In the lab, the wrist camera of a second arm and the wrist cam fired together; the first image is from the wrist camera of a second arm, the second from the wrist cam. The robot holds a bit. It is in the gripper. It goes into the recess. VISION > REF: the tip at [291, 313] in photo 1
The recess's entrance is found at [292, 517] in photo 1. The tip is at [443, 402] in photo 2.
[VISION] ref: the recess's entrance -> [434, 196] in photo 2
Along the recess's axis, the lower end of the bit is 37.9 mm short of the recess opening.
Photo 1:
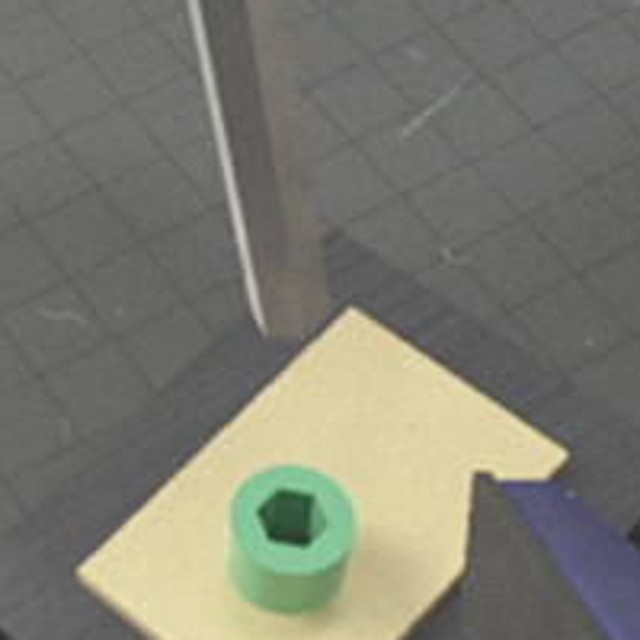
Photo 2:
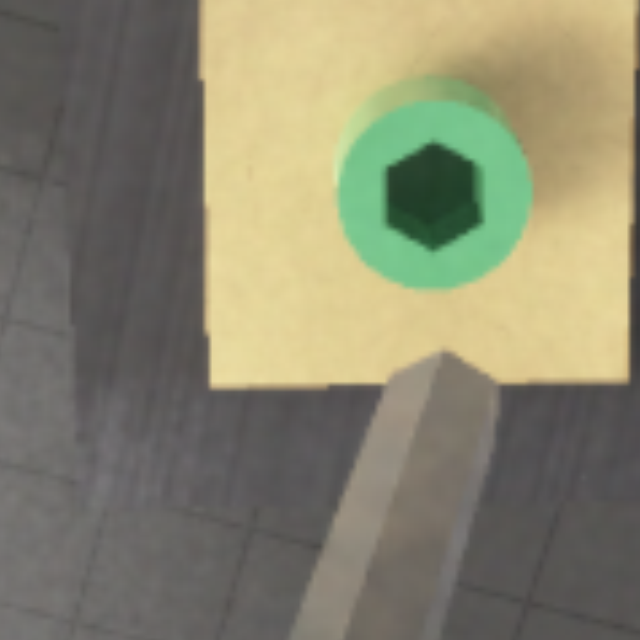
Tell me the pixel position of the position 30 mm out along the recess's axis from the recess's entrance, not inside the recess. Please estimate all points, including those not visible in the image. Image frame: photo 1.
[320, 350]

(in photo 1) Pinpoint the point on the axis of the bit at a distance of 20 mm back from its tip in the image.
[263, 156]

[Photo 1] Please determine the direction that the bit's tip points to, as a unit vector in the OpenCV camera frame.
[0.24, 0.58, 0.77]

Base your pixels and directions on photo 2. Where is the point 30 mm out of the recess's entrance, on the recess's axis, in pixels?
[460, 307]

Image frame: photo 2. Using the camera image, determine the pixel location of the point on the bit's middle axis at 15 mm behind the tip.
[408, 509]

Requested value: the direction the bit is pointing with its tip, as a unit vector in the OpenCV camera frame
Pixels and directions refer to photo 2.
[0.17, -0.42, 0.89]

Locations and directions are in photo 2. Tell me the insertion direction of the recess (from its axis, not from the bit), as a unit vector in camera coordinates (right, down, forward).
[0.00, -0.33, 0.94]

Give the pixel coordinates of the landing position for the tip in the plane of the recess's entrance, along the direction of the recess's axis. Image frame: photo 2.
[413, 247]

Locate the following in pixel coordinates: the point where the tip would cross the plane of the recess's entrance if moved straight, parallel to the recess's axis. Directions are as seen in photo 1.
[260, 531]

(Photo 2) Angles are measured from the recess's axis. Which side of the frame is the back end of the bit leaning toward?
Left

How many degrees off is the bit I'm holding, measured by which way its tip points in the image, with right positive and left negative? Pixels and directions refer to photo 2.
10°

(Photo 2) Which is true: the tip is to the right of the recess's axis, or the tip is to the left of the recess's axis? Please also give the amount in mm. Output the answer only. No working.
1.3 mm left

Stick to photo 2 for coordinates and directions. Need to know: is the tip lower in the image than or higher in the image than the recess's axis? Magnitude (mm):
3.5 mm lower

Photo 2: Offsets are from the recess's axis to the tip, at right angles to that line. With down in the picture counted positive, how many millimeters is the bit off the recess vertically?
3.5 mm

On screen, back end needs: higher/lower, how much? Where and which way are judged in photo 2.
Higher, 6°

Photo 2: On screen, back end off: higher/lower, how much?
Lower, 6°
